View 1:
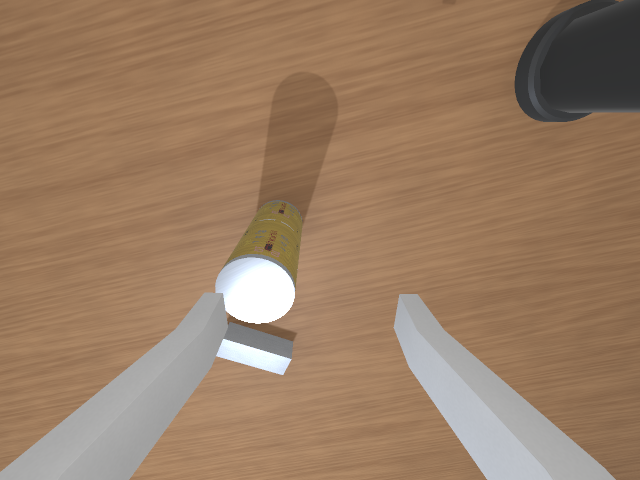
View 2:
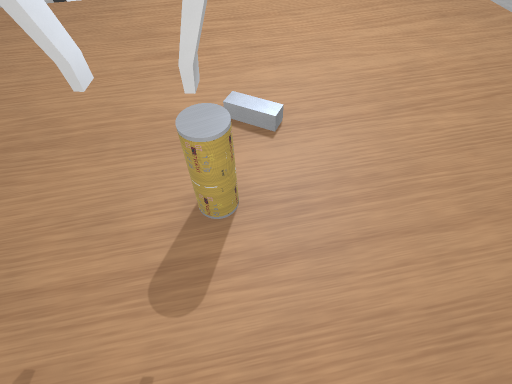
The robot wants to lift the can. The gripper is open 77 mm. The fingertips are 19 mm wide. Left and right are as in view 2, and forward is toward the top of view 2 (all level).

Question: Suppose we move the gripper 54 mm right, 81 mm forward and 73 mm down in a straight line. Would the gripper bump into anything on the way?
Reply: No
